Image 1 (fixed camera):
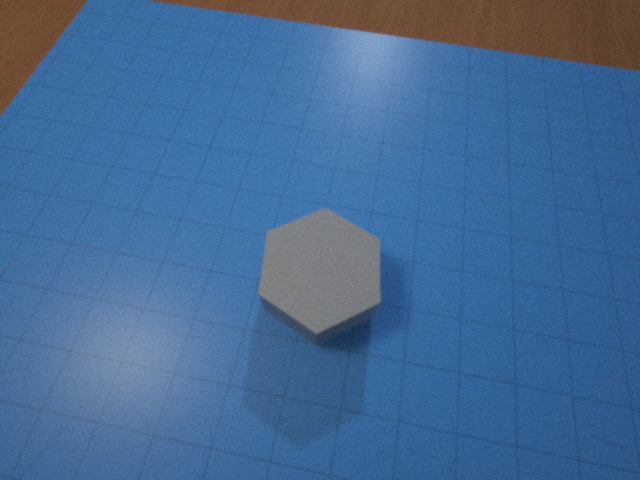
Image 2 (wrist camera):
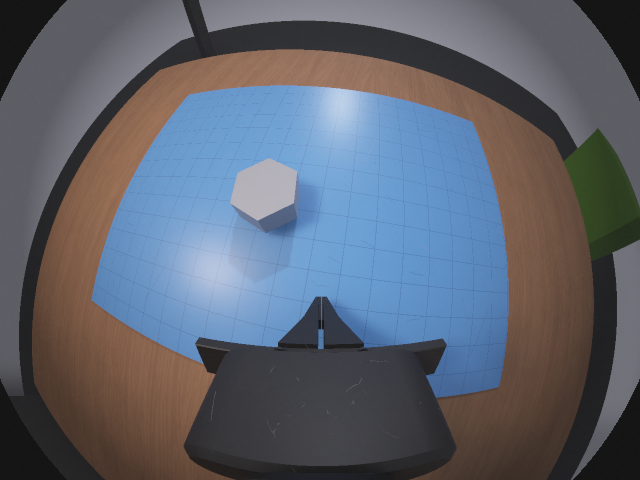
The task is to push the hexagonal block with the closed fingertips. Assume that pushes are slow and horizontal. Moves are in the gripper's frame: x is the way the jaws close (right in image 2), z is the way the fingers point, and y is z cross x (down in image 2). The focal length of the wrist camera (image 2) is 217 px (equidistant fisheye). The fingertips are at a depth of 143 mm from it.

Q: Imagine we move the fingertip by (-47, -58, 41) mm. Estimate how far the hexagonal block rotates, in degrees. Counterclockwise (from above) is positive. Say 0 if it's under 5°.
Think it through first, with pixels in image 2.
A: The push goes from (321, 300) to (261, 207).
In image 2, it goes mostly up.
The center of mass is at (267, 194).
The push's line passes left of the center of mass.
Pushing up, left of the center of mass, turns it clockwise.
Answer: -23

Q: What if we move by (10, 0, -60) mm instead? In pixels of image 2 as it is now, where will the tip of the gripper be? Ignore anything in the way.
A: (344, 368)

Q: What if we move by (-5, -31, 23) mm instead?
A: (313, 246)
